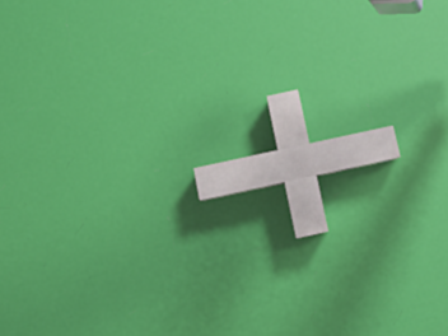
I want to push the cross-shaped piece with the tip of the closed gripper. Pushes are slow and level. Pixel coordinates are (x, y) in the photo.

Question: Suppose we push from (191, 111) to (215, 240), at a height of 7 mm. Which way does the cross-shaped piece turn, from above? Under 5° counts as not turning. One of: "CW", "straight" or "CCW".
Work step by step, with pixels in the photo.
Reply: In the photo, it goes mostly down.
The center of mass is at (297, 163).
The push's line passes left of the center of mass.
Pushing down, left of the center of mass, turns it counterclockwise.
Answer: CCW
